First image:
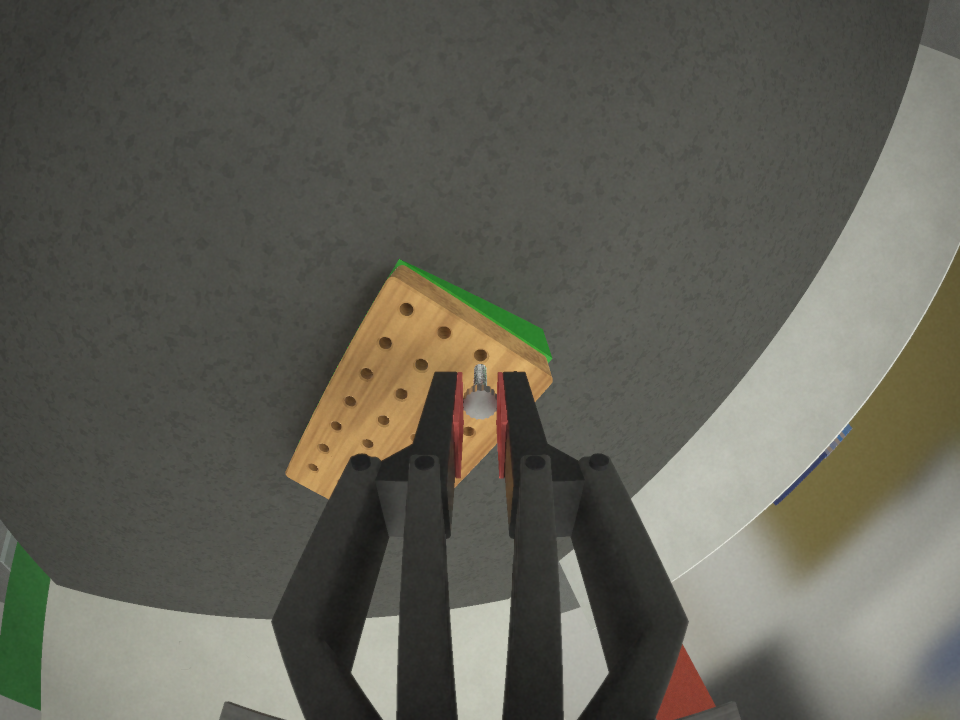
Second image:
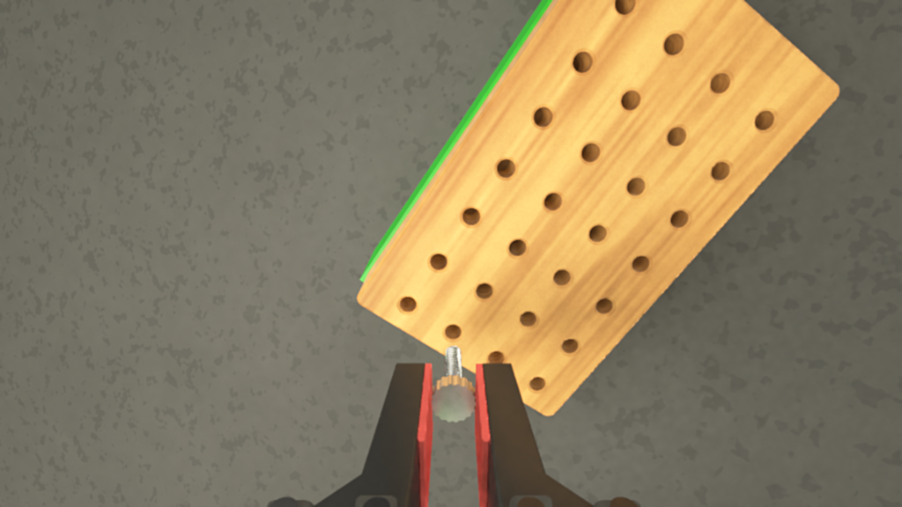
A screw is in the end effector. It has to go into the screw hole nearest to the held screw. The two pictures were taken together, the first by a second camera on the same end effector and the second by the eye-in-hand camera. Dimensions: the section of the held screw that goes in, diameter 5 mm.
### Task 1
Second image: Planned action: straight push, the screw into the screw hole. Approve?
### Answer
Yes. It's lined up and straight, so slide it straight in.
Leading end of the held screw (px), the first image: [480, 368]
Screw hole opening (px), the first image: [480, 356]
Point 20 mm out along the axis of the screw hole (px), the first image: [480, 380]
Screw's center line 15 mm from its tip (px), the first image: [480, 388]
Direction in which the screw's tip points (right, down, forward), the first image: [0.00, -0.46, 0.89]
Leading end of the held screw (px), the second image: [453, 352]
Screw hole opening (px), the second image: [453, 333]
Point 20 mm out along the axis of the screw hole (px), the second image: [453, 365]
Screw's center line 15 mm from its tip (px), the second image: [453, 379]
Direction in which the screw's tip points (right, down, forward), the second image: [0.00, -0.31, 0.95]
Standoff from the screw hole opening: 11.7 mm
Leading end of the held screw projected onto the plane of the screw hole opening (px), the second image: [453, 334]
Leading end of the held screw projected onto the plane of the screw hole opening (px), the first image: [480, 355]
